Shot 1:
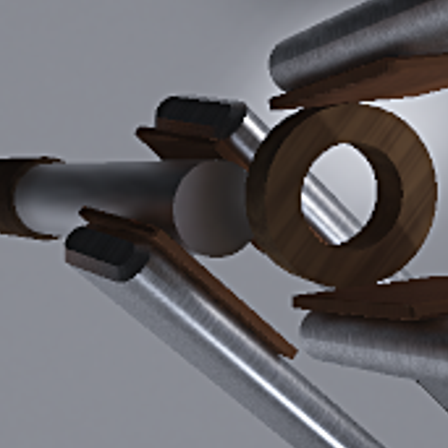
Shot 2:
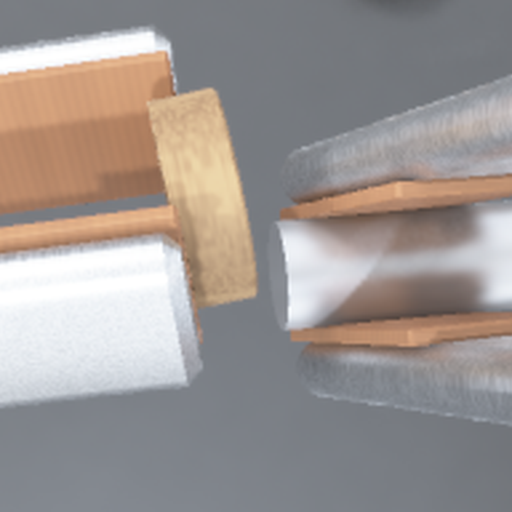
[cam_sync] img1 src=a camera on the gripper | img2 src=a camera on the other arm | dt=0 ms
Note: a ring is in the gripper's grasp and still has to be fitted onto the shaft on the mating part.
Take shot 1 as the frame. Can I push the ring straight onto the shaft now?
Not yet. Swing the ring's back end 3° up in the image and 7° away from the camera, pivoting on its leading end. Move the ring 2.4 mm down in the image and 11.9 mm toward the camera. Then guide it straight on.

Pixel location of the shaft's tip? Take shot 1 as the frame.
x=218, y=208

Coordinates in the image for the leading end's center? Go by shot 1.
x=328, y=193

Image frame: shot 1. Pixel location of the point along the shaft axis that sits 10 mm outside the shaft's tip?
x=259, y=211

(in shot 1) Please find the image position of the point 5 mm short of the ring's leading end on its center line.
x=346, y=196

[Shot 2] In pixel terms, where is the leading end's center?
x=235, y=192

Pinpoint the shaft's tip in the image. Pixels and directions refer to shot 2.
x=278, y=275

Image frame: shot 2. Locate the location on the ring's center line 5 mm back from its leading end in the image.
x=186, y=203

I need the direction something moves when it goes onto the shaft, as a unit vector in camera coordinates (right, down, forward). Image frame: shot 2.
[0.99, -0.09, 0.04]

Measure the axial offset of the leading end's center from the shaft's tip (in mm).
4.9 mm

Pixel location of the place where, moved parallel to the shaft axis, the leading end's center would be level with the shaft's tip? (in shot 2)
x=284, y=188

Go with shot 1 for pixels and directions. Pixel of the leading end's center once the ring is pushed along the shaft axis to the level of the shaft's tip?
x=306, y=192

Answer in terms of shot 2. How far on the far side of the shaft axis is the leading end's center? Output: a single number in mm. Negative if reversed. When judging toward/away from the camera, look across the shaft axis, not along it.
-8.1

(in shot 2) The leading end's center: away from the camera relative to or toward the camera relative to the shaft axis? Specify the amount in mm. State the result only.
Toward, 8.1 mm

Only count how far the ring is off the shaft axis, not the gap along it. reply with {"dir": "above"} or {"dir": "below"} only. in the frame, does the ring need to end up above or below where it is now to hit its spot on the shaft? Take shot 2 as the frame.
{"dir": "below"}
